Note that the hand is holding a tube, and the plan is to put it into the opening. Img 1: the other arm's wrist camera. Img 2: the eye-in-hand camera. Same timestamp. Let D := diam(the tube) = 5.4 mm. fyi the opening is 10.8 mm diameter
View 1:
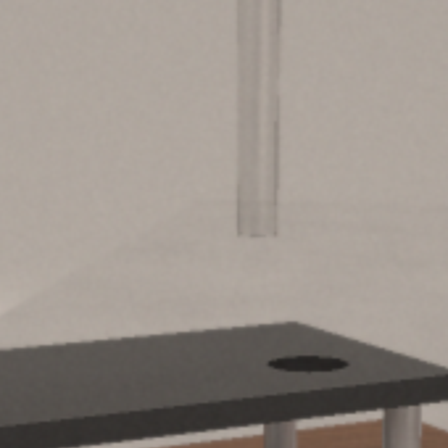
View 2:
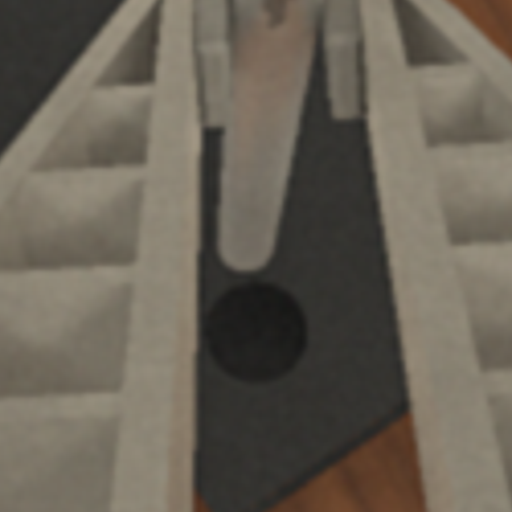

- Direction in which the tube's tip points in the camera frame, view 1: [0.01, 0.97, 0.25]

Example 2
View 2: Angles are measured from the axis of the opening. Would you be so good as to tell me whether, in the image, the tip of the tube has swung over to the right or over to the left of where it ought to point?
It has swung 2° over to the left.

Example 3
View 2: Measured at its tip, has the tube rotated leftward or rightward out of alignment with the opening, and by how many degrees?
Leftward, 2°

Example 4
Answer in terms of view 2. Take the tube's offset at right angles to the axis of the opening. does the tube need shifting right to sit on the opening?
yes

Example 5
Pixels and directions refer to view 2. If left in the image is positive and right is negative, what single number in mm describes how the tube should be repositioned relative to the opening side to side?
-0.9 mm
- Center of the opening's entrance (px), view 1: (308, 363)
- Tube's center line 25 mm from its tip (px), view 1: (258, 32)
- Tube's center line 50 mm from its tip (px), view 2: (258, 141)
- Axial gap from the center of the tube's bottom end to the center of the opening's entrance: 16.9 mm
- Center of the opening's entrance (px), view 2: (256, 332)
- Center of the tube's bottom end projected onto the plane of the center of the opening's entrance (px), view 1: (257, 364)
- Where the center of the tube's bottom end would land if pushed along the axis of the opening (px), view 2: (247, 269)
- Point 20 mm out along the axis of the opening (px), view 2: (255, 306)
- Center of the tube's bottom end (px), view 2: (245, 244)

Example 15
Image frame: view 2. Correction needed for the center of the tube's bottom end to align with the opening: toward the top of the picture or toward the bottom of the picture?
Down

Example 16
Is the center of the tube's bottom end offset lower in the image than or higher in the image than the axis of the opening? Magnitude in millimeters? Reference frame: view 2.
Higher, 6.6 mm
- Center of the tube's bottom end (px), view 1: (257, 234)
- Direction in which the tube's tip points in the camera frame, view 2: [0.05, 0.21, 0.98]
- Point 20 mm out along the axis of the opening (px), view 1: (309, 210)

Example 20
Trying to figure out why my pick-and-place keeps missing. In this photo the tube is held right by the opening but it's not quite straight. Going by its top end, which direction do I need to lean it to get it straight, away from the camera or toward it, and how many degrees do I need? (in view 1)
Toward the camera, 2°

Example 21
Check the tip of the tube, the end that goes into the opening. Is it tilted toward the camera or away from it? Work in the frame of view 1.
Toward the camera
